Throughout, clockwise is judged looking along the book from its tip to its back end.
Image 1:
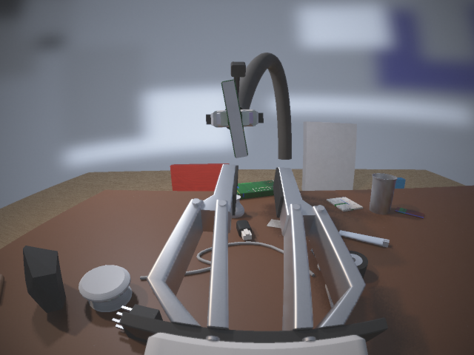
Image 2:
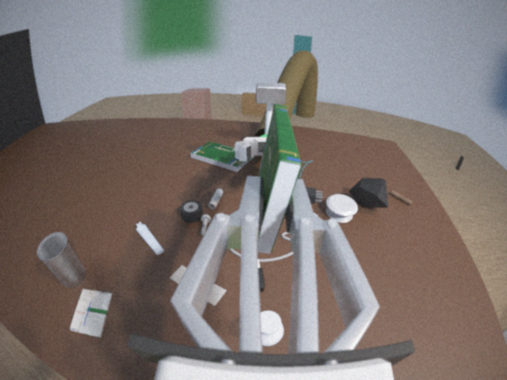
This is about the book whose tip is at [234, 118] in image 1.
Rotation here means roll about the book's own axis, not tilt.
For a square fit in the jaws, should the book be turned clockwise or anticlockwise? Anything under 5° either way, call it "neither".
clockwise
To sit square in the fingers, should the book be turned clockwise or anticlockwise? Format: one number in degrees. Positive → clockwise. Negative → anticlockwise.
8
